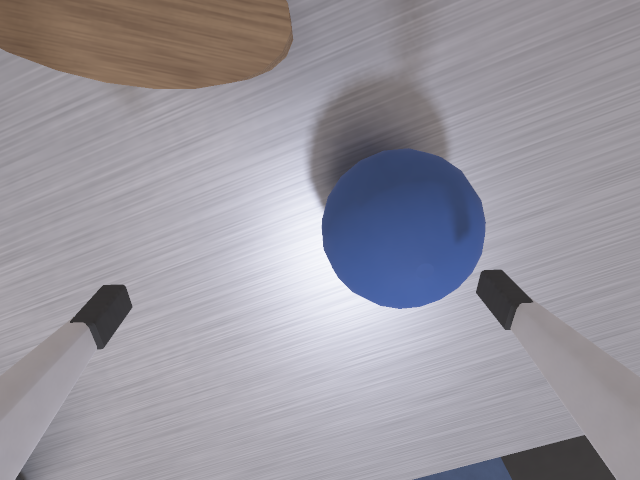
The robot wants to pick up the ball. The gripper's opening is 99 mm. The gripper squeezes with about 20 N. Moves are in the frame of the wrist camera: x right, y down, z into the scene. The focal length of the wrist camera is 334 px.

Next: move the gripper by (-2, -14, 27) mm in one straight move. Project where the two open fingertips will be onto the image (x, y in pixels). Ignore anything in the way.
(168, 244) and (438, 235)

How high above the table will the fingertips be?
45 mm

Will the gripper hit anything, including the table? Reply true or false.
true

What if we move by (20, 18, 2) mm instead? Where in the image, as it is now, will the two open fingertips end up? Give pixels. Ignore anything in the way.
(203, 357) and (540, 341)
